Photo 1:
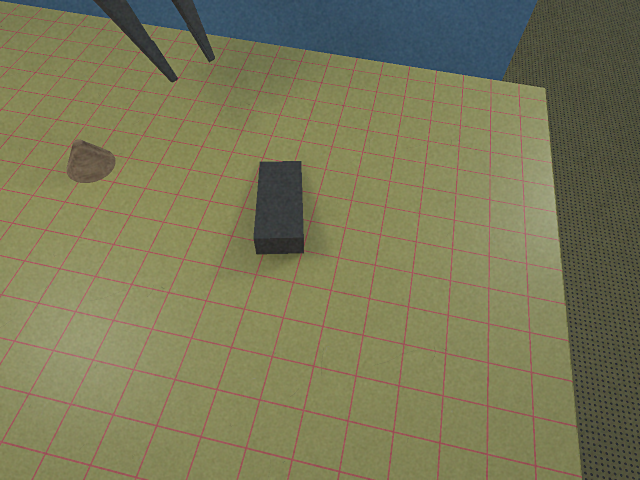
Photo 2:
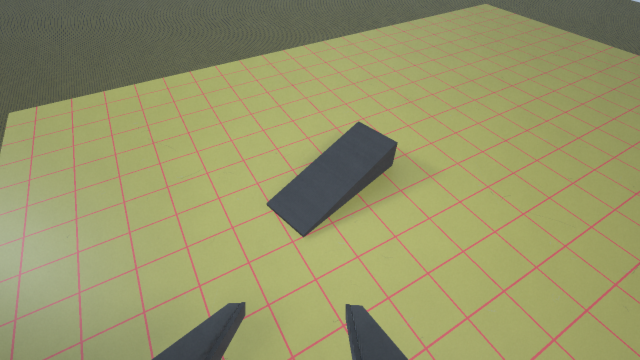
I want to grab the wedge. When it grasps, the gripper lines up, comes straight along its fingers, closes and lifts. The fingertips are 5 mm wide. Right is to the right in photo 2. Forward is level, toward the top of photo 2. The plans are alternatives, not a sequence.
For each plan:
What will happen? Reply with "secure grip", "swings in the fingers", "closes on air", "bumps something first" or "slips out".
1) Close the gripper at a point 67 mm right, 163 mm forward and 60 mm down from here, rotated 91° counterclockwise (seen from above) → slips out
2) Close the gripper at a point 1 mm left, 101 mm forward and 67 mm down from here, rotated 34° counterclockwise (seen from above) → bumps something first
